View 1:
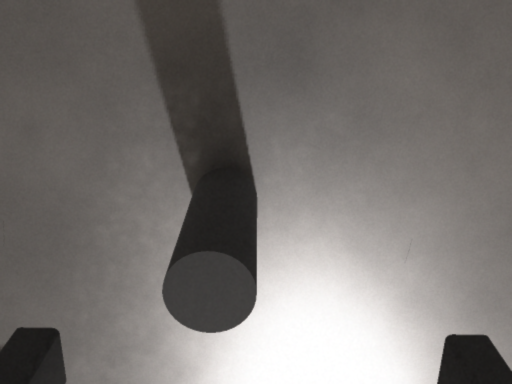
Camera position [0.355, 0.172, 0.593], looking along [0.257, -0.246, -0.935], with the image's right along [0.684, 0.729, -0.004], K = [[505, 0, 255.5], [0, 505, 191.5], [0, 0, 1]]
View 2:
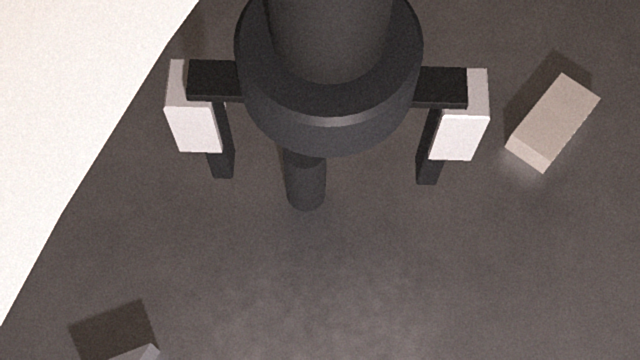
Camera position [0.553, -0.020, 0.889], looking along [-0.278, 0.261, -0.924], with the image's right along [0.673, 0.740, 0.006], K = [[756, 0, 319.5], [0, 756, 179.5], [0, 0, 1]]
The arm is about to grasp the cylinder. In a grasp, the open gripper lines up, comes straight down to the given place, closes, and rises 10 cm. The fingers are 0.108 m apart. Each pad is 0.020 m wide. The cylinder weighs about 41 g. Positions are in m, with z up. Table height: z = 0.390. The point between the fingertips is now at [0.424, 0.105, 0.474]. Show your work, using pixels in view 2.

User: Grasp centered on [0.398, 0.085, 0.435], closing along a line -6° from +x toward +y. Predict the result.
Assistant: Open fingertips: [228, 122] and [323, 246]
Their height above the table: 0.045 m
Way in: clear.
The fingers overlap it by 0.031 m from their tips.
They only catch its edge, so the first finger pushes it aside.
Answer: A finger catches its edge, and pushes it aside.
